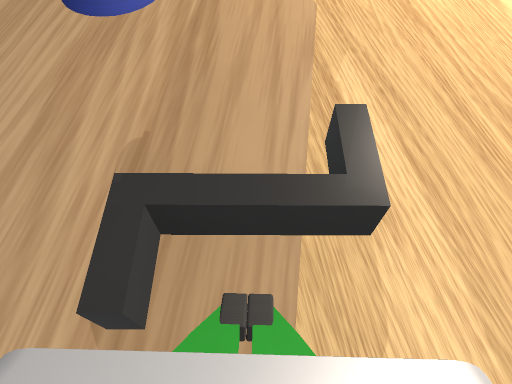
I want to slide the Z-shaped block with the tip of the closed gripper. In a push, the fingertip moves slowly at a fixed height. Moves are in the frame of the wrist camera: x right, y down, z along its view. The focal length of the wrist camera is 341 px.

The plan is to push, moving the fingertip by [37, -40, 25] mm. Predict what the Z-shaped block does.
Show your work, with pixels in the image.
The push goes from [247, 300] to [326, 201].
In the image, it goes mostly up.
The center of mass is at [249, 205].
The push's line passes right of the center of mass.
Pushing up, right of the center of mass, turns it counterclockwise.
Answer: It slides, and turns counterclockwise by about 10° (seen from above).
